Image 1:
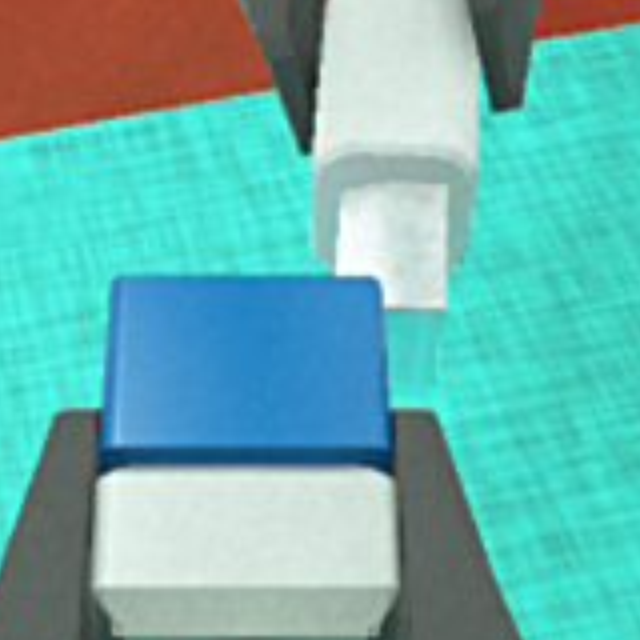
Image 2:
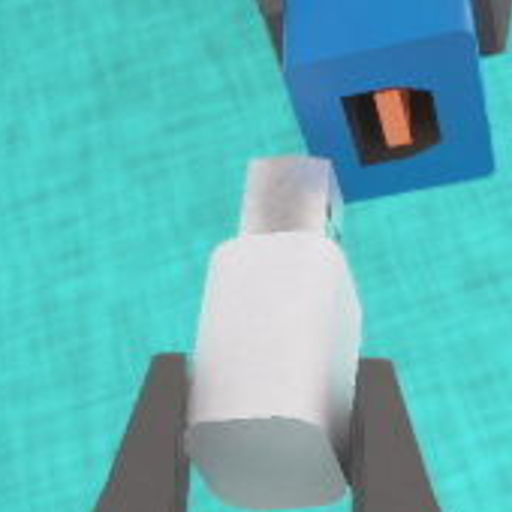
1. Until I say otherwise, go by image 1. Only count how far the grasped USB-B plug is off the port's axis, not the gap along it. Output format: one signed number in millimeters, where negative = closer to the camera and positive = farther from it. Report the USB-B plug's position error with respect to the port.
2.6
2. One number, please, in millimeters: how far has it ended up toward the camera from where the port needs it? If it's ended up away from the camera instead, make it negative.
-2.6 mm
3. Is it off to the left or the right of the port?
right
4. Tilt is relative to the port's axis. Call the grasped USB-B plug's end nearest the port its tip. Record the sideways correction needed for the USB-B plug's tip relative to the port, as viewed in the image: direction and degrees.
Right, 4.6°
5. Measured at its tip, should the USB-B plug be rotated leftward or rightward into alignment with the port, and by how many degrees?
Rightward, 4.6°
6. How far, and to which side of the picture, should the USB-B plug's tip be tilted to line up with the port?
4.6° to the right
